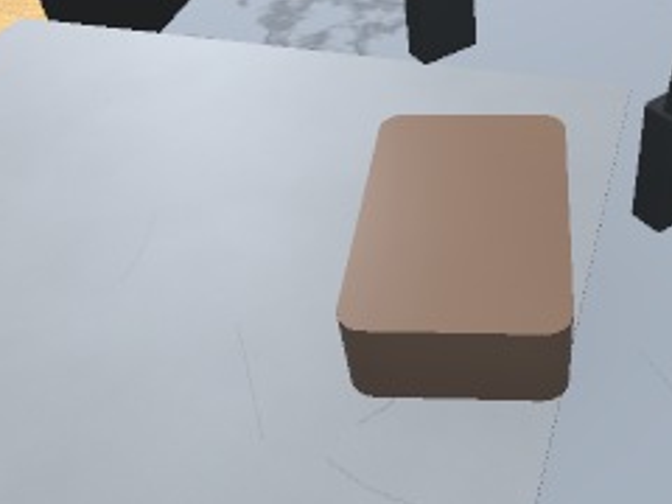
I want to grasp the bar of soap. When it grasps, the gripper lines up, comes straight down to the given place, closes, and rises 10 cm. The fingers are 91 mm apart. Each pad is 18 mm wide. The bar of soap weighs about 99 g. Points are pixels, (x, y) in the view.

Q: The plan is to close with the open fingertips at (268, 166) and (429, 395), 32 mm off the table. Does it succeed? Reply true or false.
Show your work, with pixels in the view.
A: Way in: clear.
Between the pads: nothing. They close 7 mm short of it.
Answer: false
